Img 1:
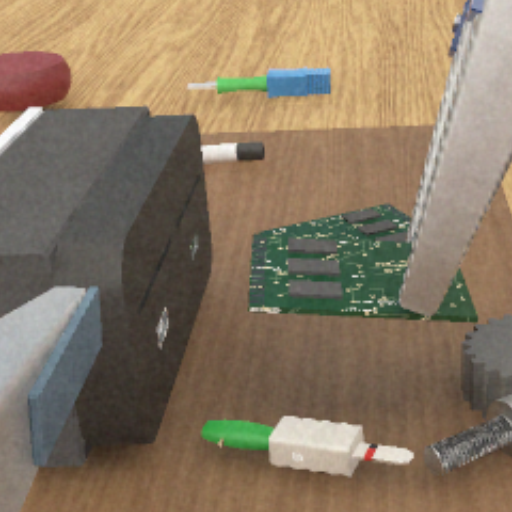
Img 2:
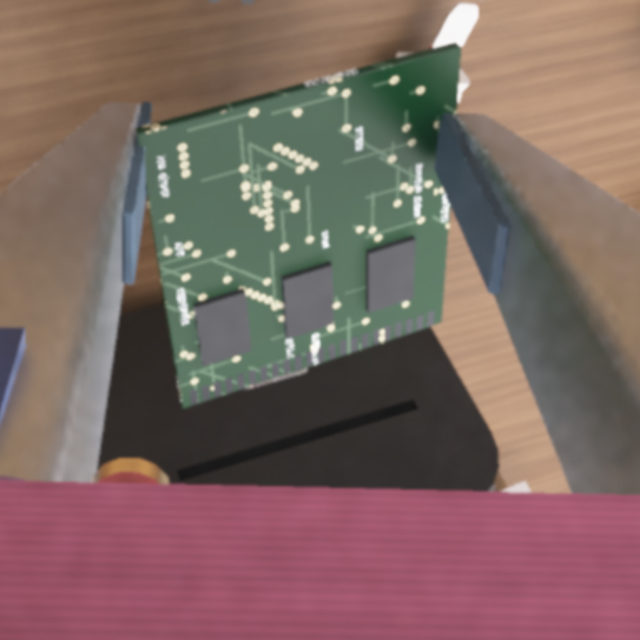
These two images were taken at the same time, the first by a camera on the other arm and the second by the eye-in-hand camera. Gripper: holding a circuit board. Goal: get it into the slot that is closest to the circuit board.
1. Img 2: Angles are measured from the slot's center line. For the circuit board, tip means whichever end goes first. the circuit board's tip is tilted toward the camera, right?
yes
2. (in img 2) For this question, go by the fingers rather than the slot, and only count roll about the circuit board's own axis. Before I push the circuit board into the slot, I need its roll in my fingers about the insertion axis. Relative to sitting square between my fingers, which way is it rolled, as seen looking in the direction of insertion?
Counterclockwise
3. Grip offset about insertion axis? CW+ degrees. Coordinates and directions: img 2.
-19°
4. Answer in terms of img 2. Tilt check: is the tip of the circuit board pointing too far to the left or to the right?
right
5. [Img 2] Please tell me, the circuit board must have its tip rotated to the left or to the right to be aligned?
To the left.
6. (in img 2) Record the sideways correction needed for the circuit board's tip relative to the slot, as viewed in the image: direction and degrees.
Left, 7°
